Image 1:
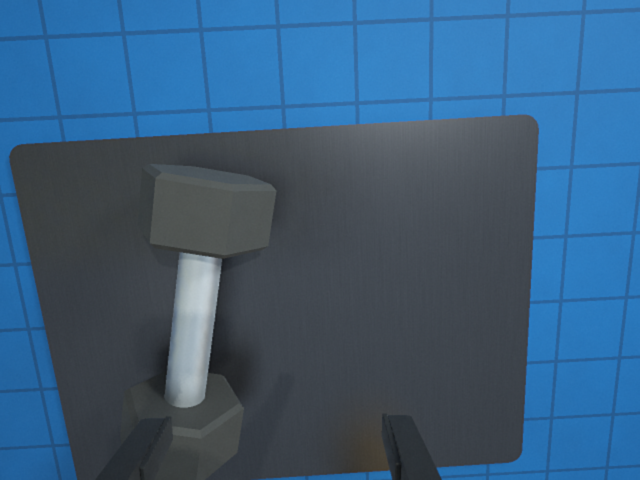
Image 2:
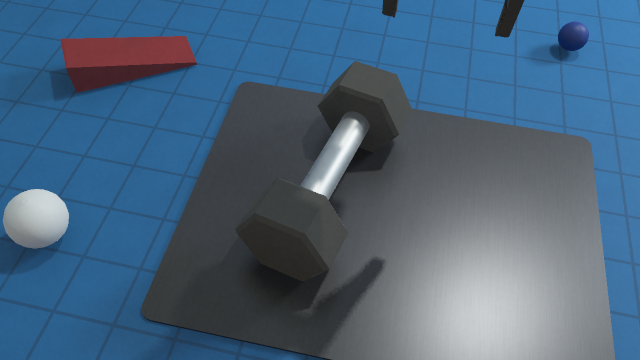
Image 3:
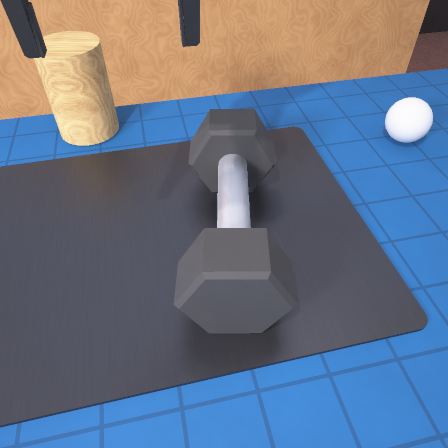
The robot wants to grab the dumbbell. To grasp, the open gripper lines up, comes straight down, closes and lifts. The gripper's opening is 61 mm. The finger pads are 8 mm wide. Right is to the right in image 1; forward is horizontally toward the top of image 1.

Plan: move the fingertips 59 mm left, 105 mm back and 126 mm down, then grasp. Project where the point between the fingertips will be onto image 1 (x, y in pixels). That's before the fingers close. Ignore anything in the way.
(202, 446)

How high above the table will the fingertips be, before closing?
37 mm

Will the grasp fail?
Yes

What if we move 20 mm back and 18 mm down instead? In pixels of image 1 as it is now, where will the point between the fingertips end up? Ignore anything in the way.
(282, 443)
